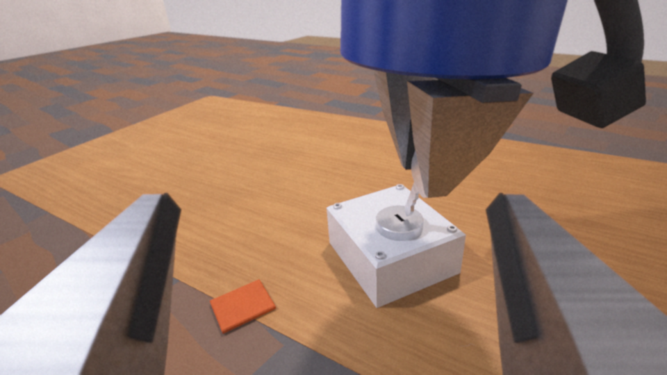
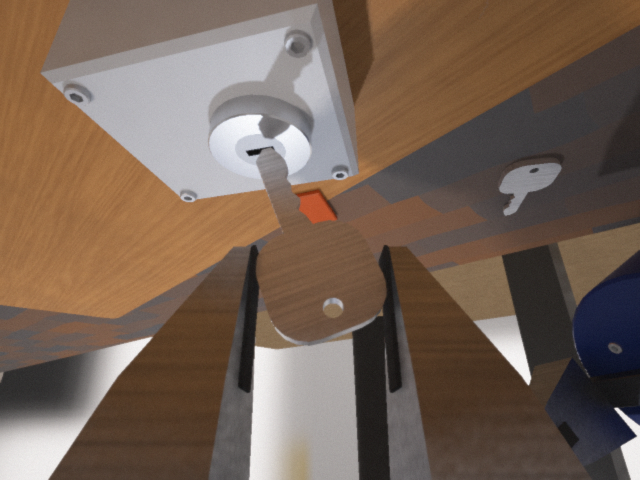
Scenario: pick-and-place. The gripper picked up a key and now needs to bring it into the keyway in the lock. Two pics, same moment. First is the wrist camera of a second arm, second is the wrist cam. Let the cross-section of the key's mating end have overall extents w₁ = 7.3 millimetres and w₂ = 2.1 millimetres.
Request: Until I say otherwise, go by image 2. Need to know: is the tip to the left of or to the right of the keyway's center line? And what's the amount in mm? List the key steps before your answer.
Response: Tip at [267, 151], keyway at [260, 151]
Gap along the axis ≈ 3.1 mm
Pushed straight in, it lands at [267, 141]
Its miss has a component of 6.3 px to the right
Scale that way ≈ 3.9 px/mm
Offset = 6.3 / 3.9 = 1.6 mm
=> 1.6 mm right
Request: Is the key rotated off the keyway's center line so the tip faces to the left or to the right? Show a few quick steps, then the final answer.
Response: Tip at [267, 151]
30 mm back along its center line: [307, 249]
If it were straight, that would be at [261, 263]
The difference has a component of 44.6 px to the right
At about 4.64 px/mm, that's 44.6 / 4.64 = 9.6 mm
Its back end leans asin(9.6 / 30) = 19° that way, so its tip points to the left
=> left
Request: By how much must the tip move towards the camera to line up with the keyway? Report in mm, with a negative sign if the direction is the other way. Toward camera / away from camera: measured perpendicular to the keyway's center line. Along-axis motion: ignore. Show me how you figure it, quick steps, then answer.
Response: Image 2: tip at [267, 151], keyway at [260, 151]
Image 1: tip at [407, 214], keyway at [399, 217]
Let g be the gap along the axis, d the offset away from image 2's camera, and s the offset to the right in image 2
s ≈ 1.6 mm
In image 2 it looks -0.1 mm out along the axis: 0.79 g + 0.61 d - 0.01 s = -0.1
In image 1 it looks 4.3 mm across the axis (right is positive): -0.98 d + 0.18 s = 4.3
Solving: g = 3.1 mm, d = -4.1 mm
=> -4.1
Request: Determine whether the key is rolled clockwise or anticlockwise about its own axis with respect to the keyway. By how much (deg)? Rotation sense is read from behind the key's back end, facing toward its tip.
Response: 13° clockwise
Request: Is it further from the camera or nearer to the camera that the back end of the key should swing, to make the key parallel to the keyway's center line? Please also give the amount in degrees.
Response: 9° further
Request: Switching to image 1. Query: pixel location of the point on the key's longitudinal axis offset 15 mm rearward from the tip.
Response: [413, 198]
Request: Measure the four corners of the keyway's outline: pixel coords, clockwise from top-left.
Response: [394, 215], [397, 213], [405, 220], [401, 222]
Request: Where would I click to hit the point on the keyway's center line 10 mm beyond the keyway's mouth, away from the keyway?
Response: [399, 203]
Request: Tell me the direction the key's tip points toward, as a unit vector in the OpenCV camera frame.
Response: [-0.09, 0.65, 0.76]
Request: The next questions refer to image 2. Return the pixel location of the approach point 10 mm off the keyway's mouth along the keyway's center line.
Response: [258, 183]
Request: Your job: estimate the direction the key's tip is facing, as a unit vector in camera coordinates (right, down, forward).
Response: [-0.36, -0.81, 0.46]
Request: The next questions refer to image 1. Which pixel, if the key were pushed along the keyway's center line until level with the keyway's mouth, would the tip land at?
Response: [407, 219]
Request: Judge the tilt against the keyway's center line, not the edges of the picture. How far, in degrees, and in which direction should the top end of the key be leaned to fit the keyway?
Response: 12° to the left
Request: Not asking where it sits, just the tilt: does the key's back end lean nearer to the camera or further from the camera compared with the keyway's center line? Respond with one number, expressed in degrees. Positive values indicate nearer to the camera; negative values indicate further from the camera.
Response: 17
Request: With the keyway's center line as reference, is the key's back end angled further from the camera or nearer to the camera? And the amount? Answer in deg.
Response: 17° nearer
